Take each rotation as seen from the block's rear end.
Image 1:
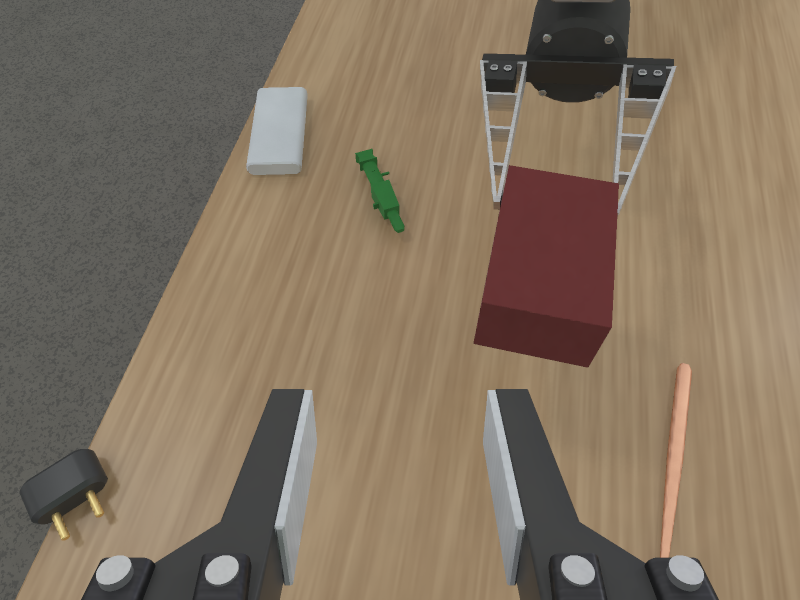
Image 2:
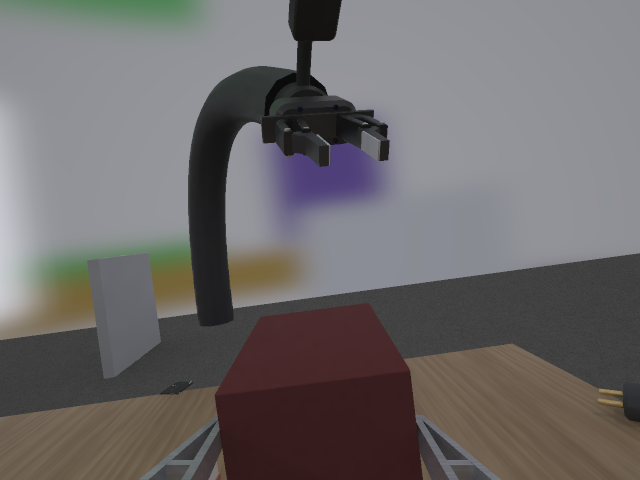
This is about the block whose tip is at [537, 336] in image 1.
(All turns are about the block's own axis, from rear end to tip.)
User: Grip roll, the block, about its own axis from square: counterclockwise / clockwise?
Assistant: Counterclockwise
